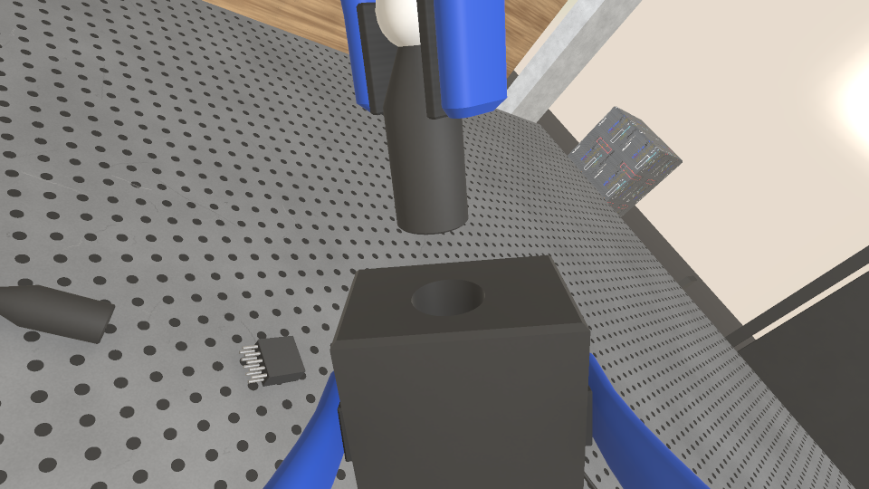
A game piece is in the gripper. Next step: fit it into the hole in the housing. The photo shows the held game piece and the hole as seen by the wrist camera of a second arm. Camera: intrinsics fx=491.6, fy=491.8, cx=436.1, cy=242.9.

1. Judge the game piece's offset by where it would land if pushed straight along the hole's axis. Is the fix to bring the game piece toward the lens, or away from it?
Away from the lens, 1.8 mm.
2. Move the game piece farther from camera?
Yes
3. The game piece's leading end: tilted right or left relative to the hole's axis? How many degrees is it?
0°
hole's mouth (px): x=448, y=296
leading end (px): x=432, y=222
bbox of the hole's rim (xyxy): [411, 279, 485, 316]
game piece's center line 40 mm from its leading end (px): x=413, y=10
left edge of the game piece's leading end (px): x=399, y=225
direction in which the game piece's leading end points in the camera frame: [0.08, 0.92, 0.39]
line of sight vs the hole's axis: 61°
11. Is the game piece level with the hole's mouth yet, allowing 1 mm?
no
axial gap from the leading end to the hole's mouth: 19.0 mm
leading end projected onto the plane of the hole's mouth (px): x=440, y=301
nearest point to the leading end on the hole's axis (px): x=441, y=218
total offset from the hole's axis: 2.6 mm
